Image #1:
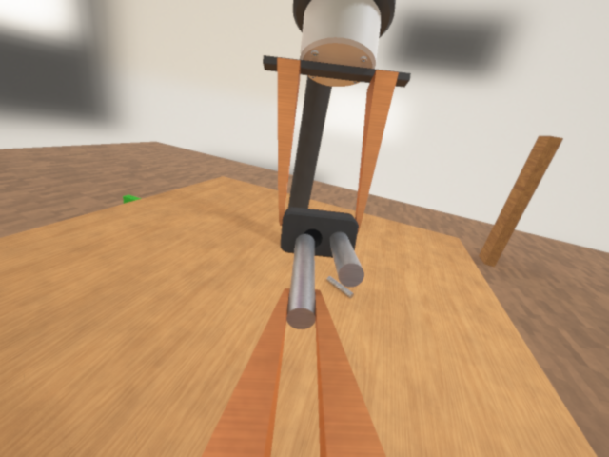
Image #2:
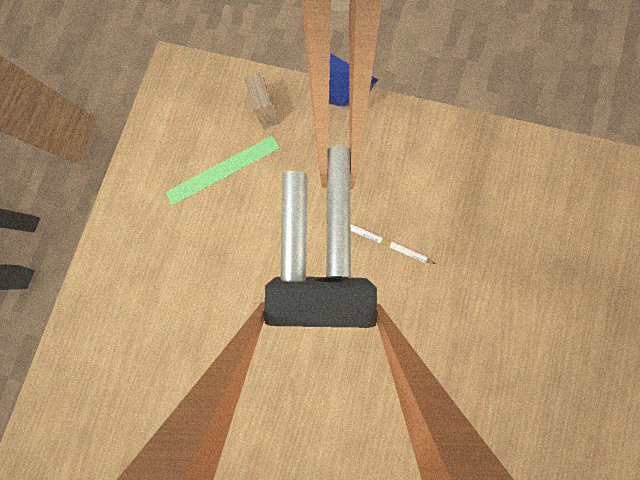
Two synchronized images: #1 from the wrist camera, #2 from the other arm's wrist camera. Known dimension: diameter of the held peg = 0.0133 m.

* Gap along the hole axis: 1.4 mm
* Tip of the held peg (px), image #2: (338, 276)
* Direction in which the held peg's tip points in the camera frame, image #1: [0.03, -0.44, 0.90]
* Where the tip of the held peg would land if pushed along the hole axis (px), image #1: (305, 242)
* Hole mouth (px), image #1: (312, 238)
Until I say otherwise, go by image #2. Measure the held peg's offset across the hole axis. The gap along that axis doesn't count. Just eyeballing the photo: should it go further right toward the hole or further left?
It should go further left.
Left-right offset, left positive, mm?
-4.7 mm
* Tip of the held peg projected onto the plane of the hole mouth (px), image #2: (338, 279)
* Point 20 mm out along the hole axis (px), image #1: (312, 248)
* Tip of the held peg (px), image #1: (304, 242)
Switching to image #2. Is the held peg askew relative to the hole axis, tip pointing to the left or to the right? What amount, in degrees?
Right, 1°
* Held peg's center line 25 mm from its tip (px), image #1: (303, 262)
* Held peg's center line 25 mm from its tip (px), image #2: (338, 230)
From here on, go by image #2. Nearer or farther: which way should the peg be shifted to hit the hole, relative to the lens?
Nearer
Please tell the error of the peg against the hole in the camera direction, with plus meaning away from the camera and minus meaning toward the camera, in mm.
+3.5 mm
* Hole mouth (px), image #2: (329, 280)
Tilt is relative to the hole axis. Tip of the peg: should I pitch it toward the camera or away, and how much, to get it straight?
Away, 10°
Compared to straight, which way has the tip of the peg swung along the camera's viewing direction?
Toward the camera
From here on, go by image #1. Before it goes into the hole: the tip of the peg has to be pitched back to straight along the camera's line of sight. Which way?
Away from the lens
